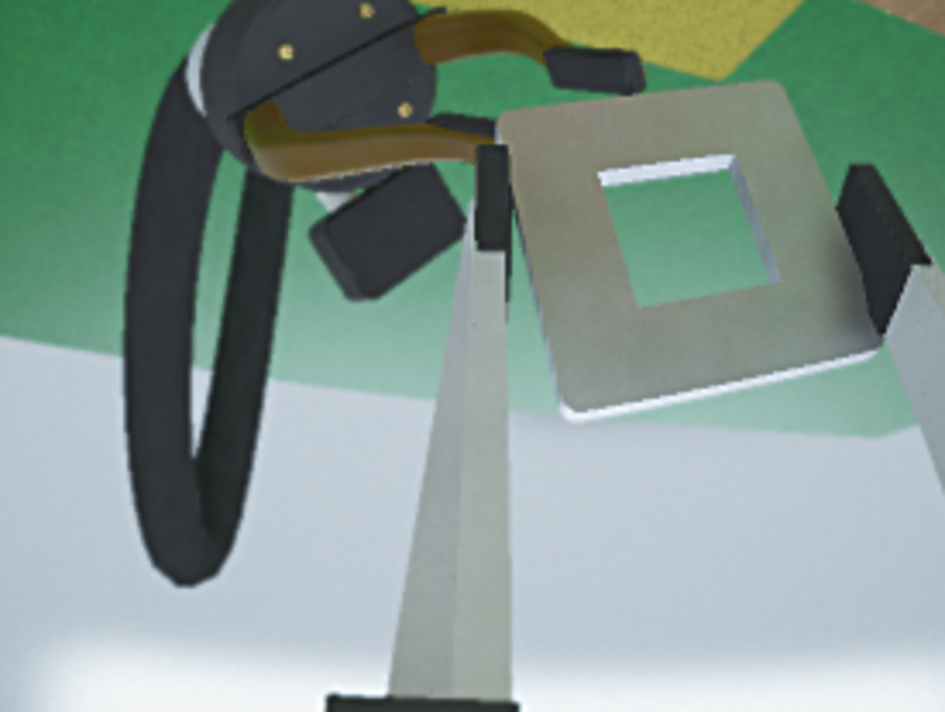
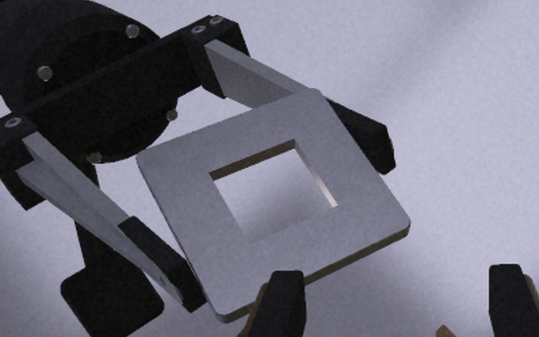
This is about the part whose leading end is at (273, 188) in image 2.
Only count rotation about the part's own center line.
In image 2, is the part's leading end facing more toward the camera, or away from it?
Toward

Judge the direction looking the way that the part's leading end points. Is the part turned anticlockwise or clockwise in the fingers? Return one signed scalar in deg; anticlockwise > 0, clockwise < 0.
12

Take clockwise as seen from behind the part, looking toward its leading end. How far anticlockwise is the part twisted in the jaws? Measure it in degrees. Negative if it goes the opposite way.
12

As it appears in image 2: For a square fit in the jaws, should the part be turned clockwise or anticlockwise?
Anticlockwise
